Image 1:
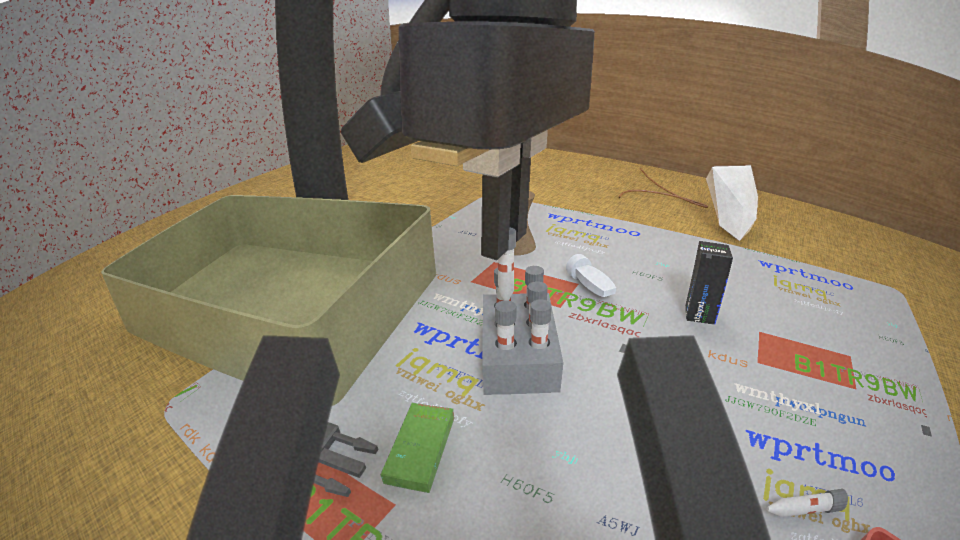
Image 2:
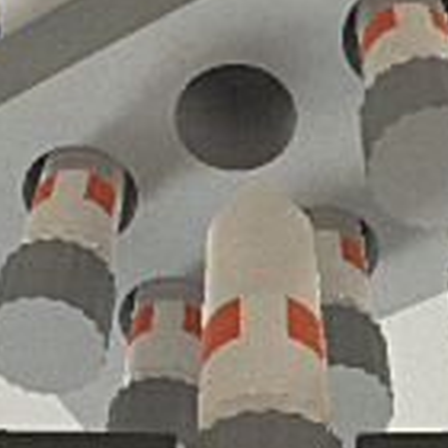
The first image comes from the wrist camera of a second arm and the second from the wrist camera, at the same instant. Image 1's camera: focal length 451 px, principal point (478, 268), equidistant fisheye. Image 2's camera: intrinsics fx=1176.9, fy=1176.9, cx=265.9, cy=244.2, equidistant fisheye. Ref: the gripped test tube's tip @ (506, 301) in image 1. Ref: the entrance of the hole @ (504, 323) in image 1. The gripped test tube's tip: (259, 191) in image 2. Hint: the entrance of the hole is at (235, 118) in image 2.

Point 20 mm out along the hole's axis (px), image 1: (504, 295)
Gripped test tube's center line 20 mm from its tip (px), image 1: (506, 272)
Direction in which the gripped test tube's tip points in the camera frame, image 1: [0.04, 0.88, 0.47]
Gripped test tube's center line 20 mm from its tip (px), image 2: (262, 321)
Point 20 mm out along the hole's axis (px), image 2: (230, 225)
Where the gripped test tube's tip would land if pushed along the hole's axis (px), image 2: (260, 118)
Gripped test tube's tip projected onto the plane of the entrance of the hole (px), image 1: (506, 321)
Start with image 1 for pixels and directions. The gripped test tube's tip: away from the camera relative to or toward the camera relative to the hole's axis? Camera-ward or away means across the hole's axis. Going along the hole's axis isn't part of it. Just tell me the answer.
Away
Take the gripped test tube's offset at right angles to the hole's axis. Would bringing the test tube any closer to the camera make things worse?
No
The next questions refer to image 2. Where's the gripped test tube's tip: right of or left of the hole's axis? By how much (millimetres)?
Right, 2.6 mm
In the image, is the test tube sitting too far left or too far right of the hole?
Right
